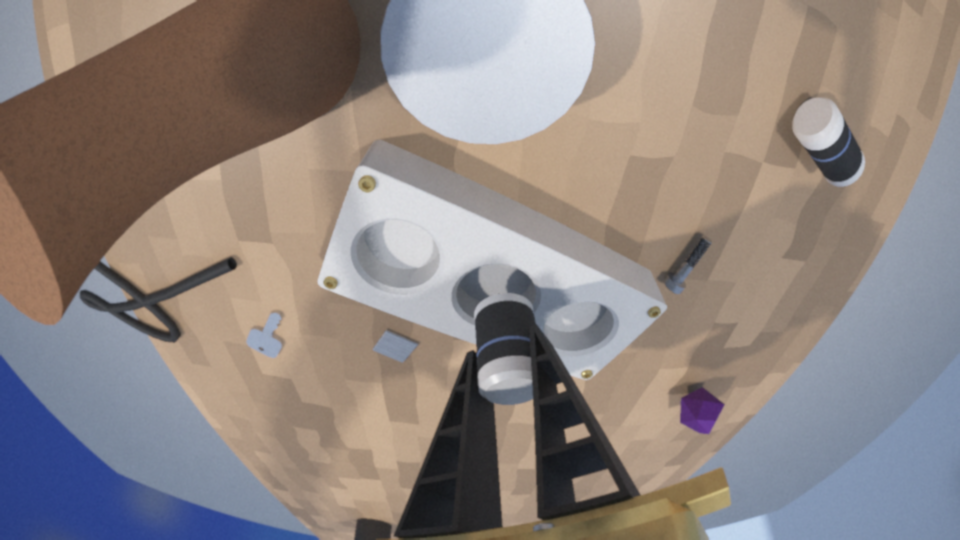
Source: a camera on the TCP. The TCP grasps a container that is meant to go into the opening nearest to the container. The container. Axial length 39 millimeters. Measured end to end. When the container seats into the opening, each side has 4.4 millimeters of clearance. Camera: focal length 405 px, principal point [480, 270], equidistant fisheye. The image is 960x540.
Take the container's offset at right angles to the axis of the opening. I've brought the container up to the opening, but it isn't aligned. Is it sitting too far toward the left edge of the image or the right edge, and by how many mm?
The right edge, 2.8 mm
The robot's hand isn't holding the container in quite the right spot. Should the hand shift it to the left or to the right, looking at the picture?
It should shift it to the left.
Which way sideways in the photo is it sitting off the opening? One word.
right
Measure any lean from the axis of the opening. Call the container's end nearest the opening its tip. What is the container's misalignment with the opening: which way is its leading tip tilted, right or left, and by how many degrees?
Left, 3 degrees
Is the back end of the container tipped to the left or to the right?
right
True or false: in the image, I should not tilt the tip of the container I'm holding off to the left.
True
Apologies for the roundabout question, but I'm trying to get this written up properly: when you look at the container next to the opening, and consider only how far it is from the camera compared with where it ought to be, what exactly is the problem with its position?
It's too far from the camera
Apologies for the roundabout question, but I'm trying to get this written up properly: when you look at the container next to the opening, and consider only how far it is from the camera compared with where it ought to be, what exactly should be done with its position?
Move it closer to the camera
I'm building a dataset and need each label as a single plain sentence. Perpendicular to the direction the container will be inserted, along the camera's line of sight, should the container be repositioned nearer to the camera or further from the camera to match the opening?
It should be repositioned nearer to the camera.
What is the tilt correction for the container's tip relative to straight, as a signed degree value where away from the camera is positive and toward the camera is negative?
+6°
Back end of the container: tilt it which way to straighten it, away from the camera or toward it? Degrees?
Toward the camera, 6°
